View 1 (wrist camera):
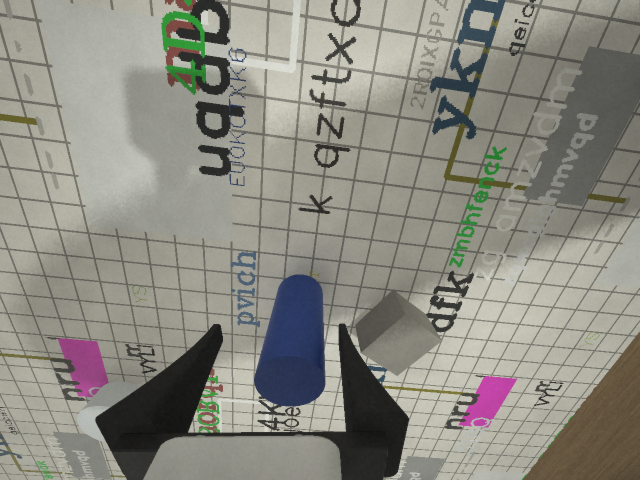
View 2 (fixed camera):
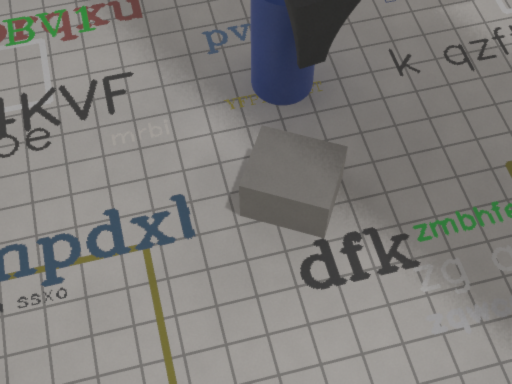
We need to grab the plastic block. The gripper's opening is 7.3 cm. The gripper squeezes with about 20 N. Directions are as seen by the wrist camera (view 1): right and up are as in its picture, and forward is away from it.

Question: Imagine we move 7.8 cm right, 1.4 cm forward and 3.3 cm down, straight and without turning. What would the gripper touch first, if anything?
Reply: The cylinder

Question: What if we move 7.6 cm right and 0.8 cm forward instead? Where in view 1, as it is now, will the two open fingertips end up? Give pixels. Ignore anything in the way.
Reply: (342, 327) and (452, 326)

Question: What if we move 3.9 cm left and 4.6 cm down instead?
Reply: (160, 406) and (277, 405)

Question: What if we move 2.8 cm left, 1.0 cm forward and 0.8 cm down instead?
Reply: (186, 337) and (296, 337)

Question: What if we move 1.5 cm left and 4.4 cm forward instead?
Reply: (225, 311) and (315, 311)

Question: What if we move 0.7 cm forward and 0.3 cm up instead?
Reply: (226, 322) and (337, 322)

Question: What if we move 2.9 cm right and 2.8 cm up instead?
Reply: (268, 287) and (385, 287)

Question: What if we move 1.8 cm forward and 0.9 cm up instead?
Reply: (232, 309) and (336, 308)
